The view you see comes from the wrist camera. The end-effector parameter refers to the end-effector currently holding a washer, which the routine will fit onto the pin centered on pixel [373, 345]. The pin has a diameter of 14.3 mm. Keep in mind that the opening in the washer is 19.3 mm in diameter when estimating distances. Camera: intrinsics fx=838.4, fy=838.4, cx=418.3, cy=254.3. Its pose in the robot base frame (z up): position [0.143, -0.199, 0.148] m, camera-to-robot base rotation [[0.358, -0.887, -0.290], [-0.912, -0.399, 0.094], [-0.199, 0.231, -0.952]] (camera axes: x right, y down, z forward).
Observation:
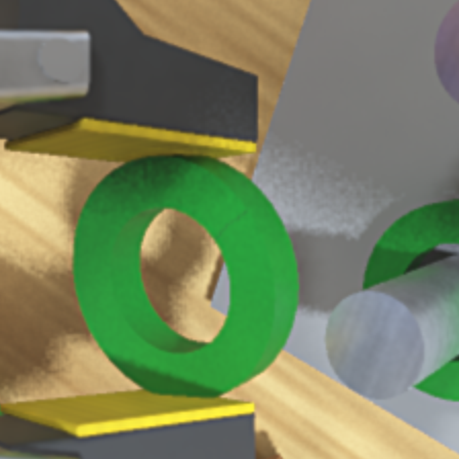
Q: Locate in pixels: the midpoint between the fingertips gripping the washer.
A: [208, 277]
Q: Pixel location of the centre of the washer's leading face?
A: [196, 273]
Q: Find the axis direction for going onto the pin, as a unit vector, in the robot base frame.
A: [0.00, -0.22, -0.98]
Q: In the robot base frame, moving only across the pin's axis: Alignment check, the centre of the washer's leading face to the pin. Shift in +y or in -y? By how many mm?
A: 26 mm -y
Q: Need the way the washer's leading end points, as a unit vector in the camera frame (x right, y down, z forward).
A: [0.40, -0.18, 0.90]
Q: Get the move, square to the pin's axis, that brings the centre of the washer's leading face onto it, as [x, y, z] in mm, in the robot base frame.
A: [2.3, -25.8, 5.8]
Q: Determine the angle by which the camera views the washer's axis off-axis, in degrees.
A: 40
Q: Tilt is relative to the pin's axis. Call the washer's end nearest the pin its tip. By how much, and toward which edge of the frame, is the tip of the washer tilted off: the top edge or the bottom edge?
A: 2° toward the top edge
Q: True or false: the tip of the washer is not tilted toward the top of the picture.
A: False
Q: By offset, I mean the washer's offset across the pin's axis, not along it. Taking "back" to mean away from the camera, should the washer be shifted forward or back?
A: forward
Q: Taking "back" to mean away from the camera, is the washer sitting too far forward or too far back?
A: too far back
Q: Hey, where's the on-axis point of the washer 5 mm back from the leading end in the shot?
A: [171, 280]
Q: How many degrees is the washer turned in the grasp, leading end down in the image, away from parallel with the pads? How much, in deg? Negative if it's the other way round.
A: -12
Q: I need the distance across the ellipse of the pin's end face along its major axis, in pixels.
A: 111
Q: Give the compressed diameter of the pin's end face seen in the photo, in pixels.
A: 96
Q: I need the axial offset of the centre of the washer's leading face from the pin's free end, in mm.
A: 3
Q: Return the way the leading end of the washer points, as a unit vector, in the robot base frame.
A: [0.04, -0.21, -0.98]
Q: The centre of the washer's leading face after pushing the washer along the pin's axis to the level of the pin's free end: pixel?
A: [209, 269]
